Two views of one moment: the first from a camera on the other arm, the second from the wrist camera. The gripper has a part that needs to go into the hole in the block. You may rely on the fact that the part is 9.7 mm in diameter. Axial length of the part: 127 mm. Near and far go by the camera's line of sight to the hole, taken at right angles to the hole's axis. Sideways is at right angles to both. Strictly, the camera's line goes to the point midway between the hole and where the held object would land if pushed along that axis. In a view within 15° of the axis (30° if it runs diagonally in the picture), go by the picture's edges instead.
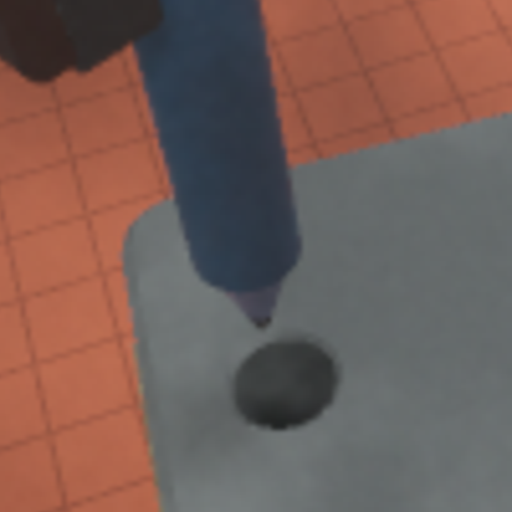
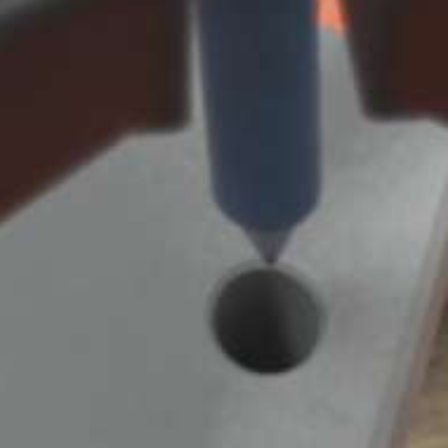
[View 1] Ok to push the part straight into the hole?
Not yet. Tilt the part's tail end 3 degrees left, pivoting on its leading end. Then push it straight in.
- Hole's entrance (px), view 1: (283, 379)
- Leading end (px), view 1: (263, 326)
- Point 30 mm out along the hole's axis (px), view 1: (222, 187)
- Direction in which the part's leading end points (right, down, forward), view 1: [-0.01, 0.62, 0.79]
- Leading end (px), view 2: (270, 261)
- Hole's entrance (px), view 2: (266, 316)
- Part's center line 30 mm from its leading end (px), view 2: (258, 38)
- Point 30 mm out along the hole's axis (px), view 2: (272, 118)
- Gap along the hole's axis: 0.96 cm
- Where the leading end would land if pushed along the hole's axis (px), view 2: (268, 317)
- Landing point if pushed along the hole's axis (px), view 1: (280, 380)
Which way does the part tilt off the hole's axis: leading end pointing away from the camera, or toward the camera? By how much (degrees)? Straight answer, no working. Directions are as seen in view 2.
Toward, 1 degree
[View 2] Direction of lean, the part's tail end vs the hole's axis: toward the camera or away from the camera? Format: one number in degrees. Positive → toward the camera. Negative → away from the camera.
-1
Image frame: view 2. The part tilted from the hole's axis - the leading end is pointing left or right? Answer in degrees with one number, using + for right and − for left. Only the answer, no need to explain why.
3
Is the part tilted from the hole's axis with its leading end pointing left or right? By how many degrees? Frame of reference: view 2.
Right, 3 degrees
